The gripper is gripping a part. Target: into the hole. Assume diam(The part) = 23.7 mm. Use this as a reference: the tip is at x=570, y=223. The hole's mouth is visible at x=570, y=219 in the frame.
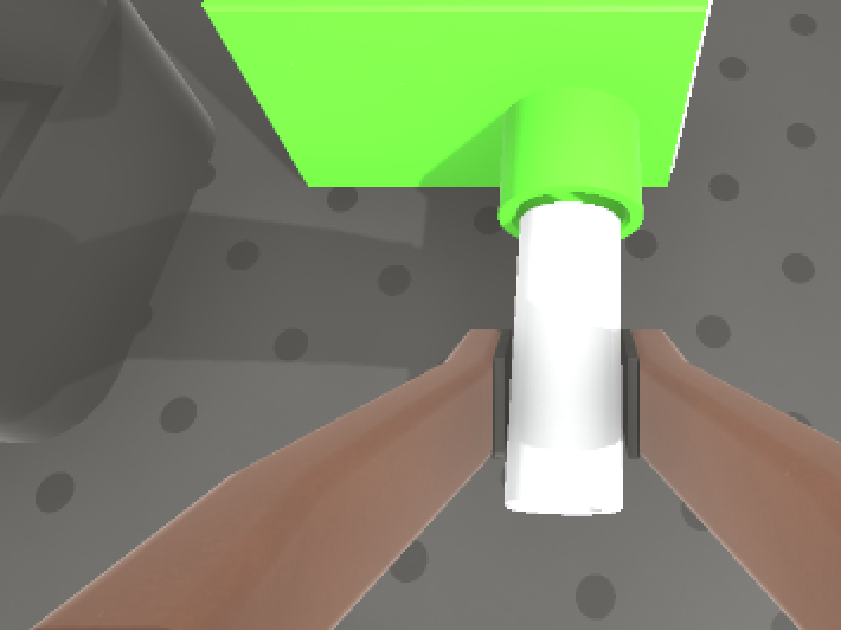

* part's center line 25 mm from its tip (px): x=567, y=327
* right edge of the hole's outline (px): x=625, y=219
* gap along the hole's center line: 0.6 mm
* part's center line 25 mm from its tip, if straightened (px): x=570, y=326
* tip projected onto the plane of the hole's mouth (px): x=570, y=221
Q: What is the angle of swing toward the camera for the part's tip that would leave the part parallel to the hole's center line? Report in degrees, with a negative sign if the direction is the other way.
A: -1
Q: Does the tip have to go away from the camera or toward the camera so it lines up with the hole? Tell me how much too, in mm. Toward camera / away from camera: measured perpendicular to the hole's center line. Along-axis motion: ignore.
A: 1.3 mm toward
